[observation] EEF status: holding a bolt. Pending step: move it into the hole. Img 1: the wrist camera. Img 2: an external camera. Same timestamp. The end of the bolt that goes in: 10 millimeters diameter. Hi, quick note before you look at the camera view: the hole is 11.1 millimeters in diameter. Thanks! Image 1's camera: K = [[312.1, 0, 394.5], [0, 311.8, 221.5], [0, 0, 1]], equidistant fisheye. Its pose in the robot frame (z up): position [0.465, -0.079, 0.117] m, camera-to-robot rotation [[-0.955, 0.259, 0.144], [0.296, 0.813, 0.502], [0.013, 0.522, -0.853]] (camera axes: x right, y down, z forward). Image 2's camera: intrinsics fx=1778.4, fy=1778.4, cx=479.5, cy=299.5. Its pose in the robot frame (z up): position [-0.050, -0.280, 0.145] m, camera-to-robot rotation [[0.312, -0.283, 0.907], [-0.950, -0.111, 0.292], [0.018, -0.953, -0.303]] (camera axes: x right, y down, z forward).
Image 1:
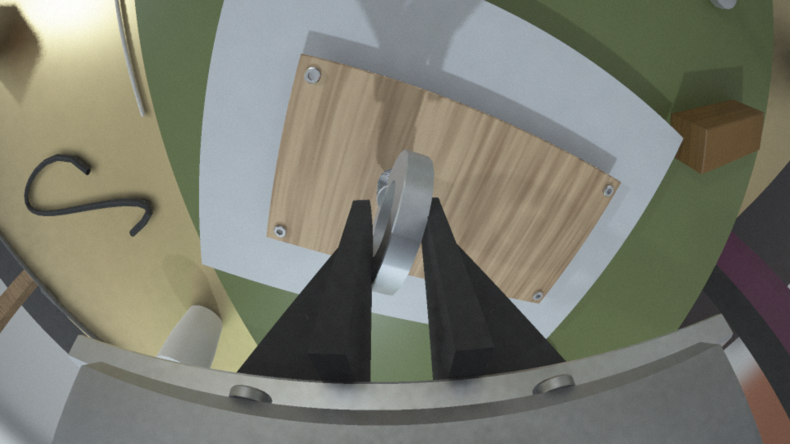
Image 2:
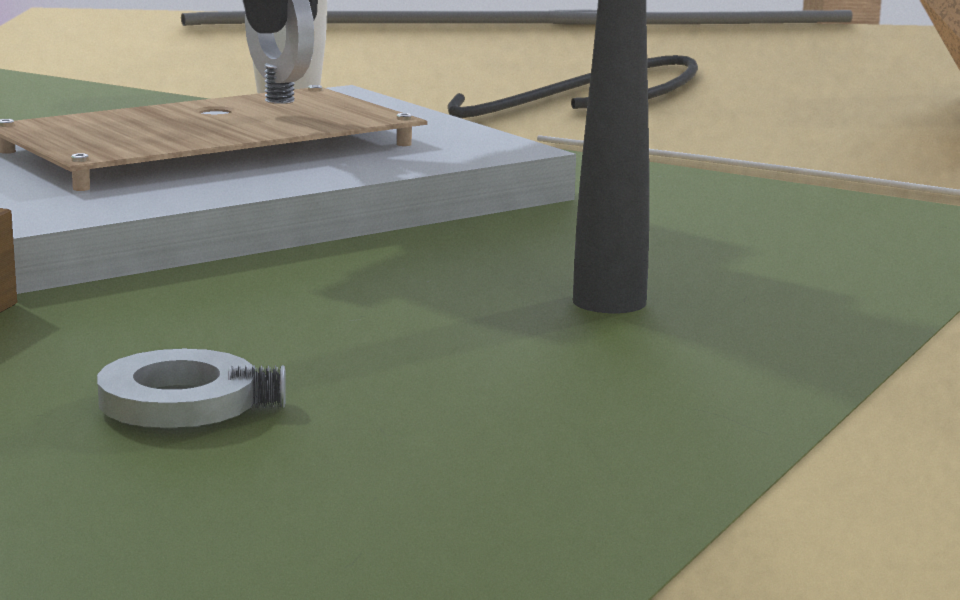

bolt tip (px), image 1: [393, 182]
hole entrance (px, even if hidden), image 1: [410, 235]
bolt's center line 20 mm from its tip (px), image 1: [394, 214]
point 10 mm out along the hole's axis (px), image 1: [412, 252]
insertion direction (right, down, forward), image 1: [-0.01, -0.52, 0.85]
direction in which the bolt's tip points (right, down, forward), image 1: [-0.01, -0.51, 0.86]
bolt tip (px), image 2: [279, 101]
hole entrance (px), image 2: [215, 110]
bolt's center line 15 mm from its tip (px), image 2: [279, 55]
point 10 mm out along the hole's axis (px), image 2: [214, 80]
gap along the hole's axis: 5.1 mm
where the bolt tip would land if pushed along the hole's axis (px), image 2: [280, 116]
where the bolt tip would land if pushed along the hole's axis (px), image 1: [393, 176]
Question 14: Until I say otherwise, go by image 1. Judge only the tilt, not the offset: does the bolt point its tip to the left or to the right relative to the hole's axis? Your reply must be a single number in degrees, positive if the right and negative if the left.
0
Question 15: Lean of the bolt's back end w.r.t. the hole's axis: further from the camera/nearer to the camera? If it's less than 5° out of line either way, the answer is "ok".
ok
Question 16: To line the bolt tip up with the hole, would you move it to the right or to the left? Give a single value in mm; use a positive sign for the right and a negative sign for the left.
4.5
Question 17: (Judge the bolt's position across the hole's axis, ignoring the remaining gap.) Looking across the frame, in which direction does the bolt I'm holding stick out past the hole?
To the left.
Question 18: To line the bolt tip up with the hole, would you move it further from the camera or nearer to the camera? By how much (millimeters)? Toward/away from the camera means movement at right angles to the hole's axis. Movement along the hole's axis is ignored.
23.5 mm further
